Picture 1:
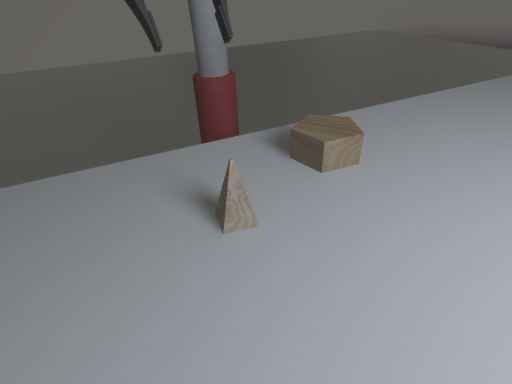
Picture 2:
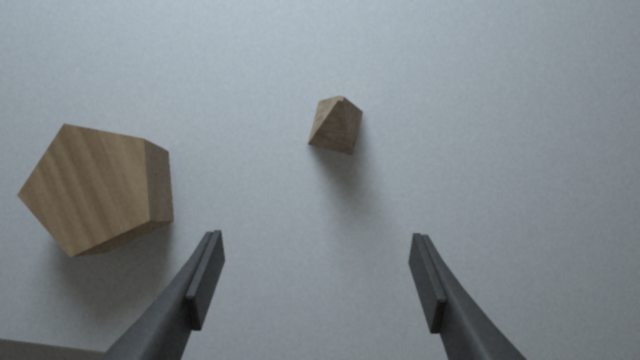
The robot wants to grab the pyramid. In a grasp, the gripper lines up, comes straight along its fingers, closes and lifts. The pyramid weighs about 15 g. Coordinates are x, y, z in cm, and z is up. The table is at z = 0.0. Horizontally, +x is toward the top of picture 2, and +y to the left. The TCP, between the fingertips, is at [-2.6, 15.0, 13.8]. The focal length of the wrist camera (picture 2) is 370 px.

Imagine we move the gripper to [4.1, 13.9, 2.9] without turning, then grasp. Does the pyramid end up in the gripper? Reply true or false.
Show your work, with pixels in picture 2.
Open fingertips: [286, 130] and [381, 132]
Their height above the table: 2.9 cm
Way in: clear.
The fingers overlap it by 0.7 cm from their tips.
Width at the pads: 1.7 cm
Once gripped, the pads press on it about 20° from head-on.
Weight: about 15 g
Center of mass: [336, 121]
The pads can hold that.
Answer: true

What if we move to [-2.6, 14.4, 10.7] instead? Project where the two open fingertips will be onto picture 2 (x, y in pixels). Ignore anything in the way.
[259, 241] and [406, 243]

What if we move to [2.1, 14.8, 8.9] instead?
[257, 139] and [385, 141]
